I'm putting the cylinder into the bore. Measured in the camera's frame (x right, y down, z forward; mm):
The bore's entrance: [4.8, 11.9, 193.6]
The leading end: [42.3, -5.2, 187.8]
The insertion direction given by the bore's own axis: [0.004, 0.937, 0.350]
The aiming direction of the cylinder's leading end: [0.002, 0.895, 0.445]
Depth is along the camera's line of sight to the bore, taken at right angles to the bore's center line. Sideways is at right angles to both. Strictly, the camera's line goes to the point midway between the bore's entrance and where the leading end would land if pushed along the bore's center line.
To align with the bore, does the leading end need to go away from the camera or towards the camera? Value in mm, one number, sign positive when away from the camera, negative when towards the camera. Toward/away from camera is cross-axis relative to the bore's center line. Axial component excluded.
-5
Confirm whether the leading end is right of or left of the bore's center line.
Right
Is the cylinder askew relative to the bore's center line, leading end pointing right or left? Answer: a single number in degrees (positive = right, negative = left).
-1
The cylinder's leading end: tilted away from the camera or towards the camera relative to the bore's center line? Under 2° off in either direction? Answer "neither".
Away
